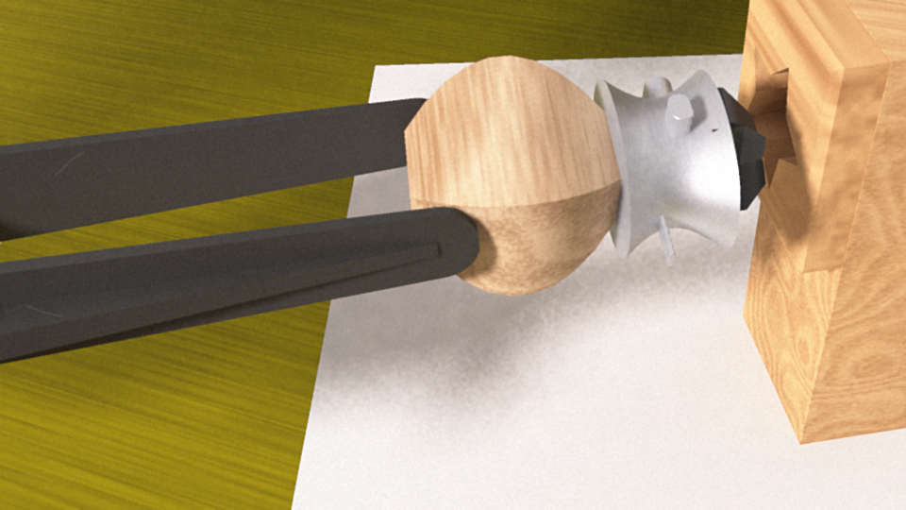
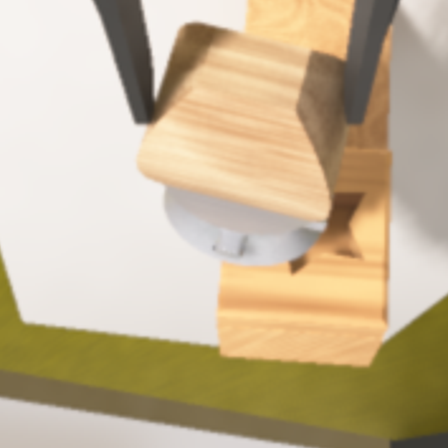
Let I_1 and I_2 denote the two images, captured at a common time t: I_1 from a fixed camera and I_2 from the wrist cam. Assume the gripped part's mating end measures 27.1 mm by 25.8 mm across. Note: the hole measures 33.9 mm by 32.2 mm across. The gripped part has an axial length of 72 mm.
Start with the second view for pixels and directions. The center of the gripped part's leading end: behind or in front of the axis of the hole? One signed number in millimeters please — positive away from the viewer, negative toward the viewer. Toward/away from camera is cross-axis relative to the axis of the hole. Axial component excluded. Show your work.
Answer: The second view: tip at [242, 222], hole at [314, 221]
The first view: tip at [756, 154], hole at [770, 116]
Let g be the gap along the axis, d the offset away from the second view's camera, and s the offset to the right in the second view
s ≈ -19.6 mm
In the second view it looks -3.4 mm out along the axis: 0.42 g + 0.9 d + 0.09 s = -3.4
In the first view it looks 3.6 mm out along the axis: 0.94 g + 0.21 d + 0.26 s = 3.6
Solving: g = 10.8 mm, d = -6.8 mm
Final answer: -6.8

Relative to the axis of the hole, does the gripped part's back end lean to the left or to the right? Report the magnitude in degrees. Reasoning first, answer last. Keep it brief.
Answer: Tip at [242, 222]
50 mm back along its center line: [250, 128]
If it were straight, that would be at [238, 120]
The difference has a component of 12.0 px to the right
At about 4.86 px/mm, that's 12.0 / 4.86 = 2.5 mm
Its back end leans asin(2.5 / 50) = 3° that way, so its tip points to the left
Final answer: Right, 3°

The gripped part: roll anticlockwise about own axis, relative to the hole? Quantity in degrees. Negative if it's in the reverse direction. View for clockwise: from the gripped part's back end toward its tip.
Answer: -10

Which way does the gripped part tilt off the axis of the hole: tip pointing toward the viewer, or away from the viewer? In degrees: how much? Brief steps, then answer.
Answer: If it were straight, the gripped part would be seen about 25° from end-on
It's seen about 23° from end-on
Its back end leans 25 - 23 = 2° toward the viewer, so its tip points away from the viewer
Final answer: Away, 2°

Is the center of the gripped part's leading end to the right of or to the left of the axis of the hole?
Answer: Left

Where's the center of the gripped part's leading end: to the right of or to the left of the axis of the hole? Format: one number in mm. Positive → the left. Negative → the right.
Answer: 19.6
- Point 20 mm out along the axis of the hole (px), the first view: [682, 129]
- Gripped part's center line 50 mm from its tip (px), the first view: [514, 175]
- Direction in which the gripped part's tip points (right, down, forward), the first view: [1.00, -0.09, 0.03]
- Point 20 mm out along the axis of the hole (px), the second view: [319, 188]
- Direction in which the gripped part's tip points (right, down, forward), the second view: [-0.06, 0.28, 0.96]
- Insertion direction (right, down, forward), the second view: [-0.01, 0.31, 0.95]
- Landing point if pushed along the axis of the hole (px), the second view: [242, 238]
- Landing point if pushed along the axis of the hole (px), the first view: [806, 146]

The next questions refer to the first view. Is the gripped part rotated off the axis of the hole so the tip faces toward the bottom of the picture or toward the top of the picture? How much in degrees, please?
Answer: Down, 3°

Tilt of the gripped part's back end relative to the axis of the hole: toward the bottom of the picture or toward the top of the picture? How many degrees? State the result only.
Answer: Up, 3°
